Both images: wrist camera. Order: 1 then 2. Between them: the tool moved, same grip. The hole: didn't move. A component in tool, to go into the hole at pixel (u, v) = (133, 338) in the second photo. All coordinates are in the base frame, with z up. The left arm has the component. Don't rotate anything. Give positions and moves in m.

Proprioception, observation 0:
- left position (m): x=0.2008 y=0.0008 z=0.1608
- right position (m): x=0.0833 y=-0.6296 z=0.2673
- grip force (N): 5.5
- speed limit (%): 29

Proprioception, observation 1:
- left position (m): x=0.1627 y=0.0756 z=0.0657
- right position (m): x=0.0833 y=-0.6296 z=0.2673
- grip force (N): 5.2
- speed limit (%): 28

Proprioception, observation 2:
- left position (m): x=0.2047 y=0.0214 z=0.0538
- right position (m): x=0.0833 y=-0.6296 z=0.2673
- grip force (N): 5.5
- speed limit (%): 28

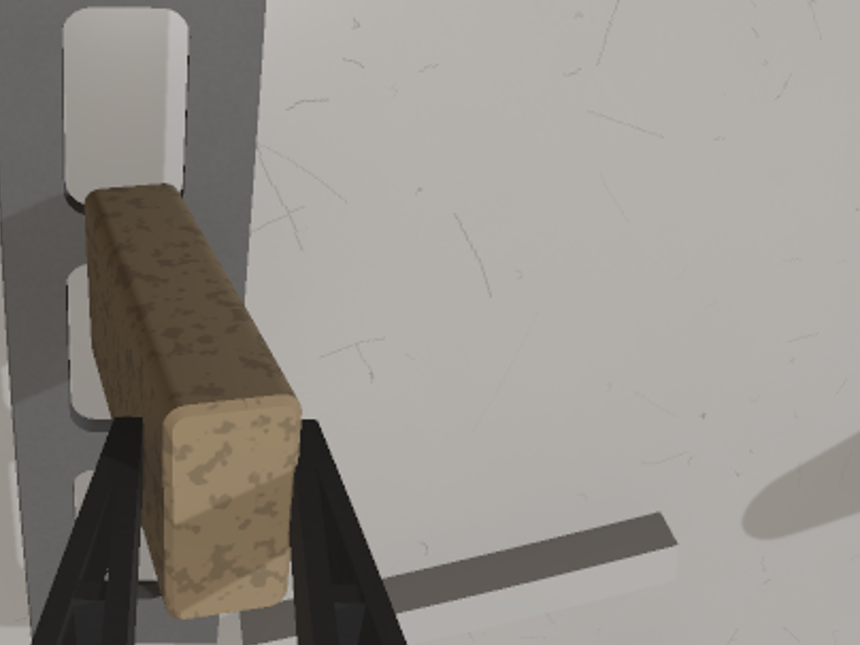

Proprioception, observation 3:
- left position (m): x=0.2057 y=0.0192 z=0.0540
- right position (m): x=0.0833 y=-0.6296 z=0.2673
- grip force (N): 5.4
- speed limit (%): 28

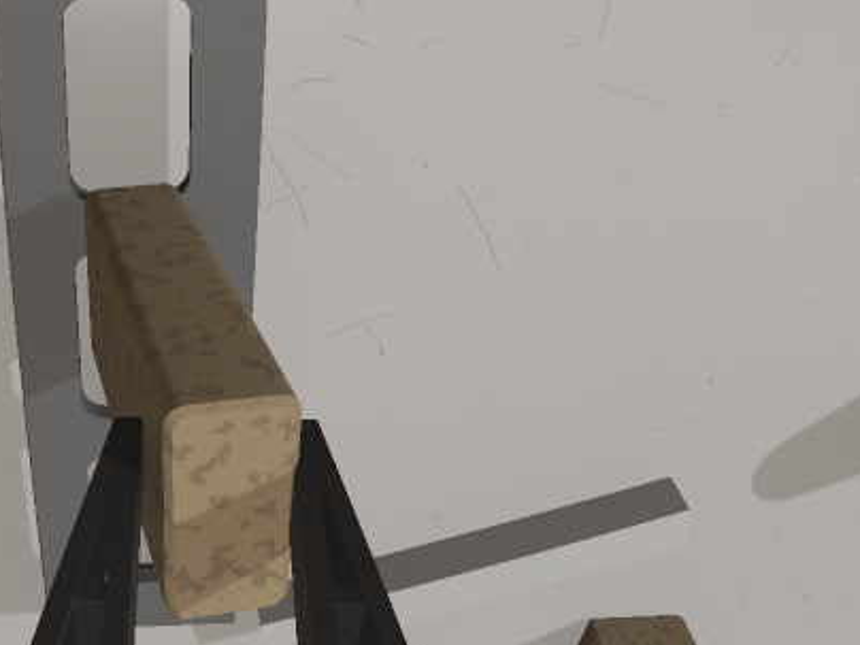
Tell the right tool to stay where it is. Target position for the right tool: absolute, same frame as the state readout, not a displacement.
x=0.0833 y=-0.6296 z=0.2673

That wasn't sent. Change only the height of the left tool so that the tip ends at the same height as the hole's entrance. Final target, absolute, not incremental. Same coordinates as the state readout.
x=0.2057 y=0.0192 z=0.0509
